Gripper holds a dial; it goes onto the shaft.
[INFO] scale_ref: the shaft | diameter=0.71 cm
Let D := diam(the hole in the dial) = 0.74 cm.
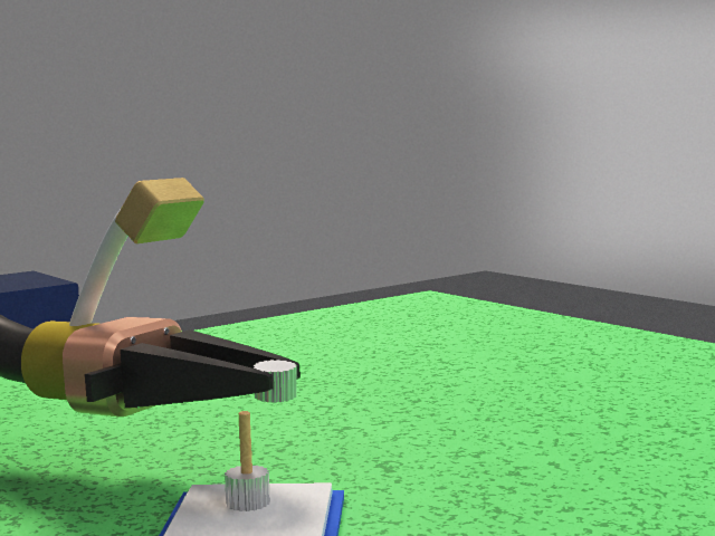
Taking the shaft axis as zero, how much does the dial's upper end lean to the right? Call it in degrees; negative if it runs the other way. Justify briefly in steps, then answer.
Leading end at (275, 396)
10 mm back along its center line: (275, 381)
If it were straight, that would be at (274, 380)
The difference has a component of 0.4 px to the right
At about 1.6 px/mm, that's 0.4 / 1.6 = 0.2 mm
Its upper end leans asin(0.2 / 10) = 1° that way, so its leading end points to the left
Final answer: +1
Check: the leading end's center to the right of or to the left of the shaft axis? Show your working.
Leading end at (275, 396), shaft at (244, 412)
Gap along the axis ≈ 1.0 mm
Pushed straight on, it lands at (275, 397)
Its miss has a component of 32.0 px to the right
Scale that way ≈ 1.63 px/mm
Offset = 32.0 / 1.63 = 19.6 mm
Final answer: right
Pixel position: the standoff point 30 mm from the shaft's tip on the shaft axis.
(241, 363)
